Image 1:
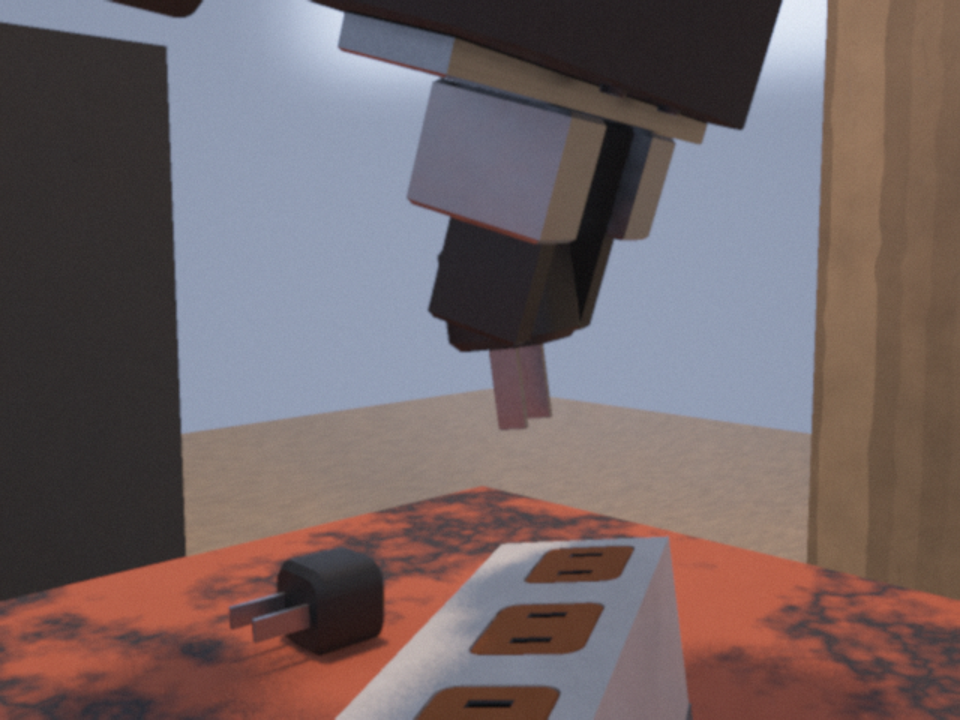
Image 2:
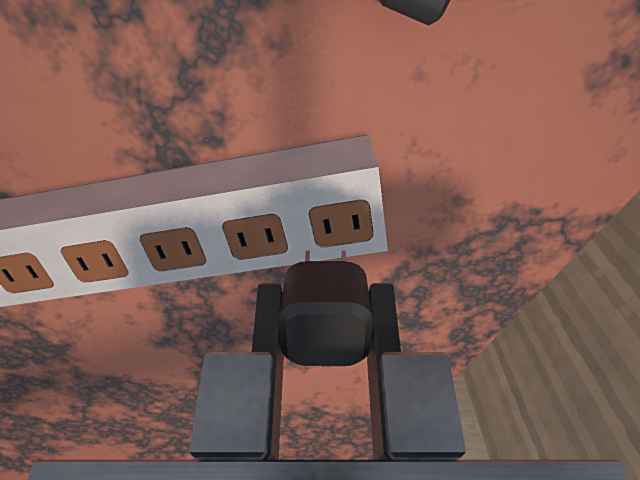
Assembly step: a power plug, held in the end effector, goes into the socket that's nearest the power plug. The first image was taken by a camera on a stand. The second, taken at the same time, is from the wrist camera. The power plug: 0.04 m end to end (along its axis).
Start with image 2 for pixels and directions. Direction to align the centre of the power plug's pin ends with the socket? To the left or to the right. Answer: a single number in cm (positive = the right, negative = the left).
0.7

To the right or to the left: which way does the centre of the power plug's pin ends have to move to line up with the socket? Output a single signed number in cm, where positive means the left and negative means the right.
-0.7

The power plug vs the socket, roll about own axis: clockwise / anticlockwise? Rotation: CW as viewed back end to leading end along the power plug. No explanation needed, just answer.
clockwise

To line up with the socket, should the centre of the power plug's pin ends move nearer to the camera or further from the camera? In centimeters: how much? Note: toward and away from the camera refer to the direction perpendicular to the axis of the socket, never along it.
0.6 cm further

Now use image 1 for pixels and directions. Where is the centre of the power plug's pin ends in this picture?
(526, 424)

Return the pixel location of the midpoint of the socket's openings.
(580, 563)

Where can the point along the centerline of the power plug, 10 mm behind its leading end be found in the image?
(520, 378)

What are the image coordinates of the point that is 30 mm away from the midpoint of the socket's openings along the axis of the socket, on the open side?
(564, 430)

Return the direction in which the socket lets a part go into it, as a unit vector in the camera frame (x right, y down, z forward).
[0.13, 0.99, 0.08]

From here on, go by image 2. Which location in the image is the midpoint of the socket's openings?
(341, 224)

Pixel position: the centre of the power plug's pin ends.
(325, 257)

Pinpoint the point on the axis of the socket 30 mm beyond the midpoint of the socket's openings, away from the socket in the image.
(344, 264)

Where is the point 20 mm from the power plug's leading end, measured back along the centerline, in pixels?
(325, 293)

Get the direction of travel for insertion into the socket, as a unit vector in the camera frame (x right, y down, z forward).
[0.01, -0.53, 0.85]

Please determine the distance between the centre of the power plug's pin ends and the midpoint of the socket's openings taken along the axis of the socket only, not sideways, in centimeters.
3.3

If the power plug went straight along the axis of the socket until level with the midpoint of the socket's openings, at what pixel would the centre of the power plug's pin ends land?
(325, 213)

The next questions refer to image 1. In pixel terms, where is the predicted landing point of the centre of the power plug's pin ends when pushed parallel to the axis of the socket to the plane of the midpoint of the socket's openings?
(545, 572)
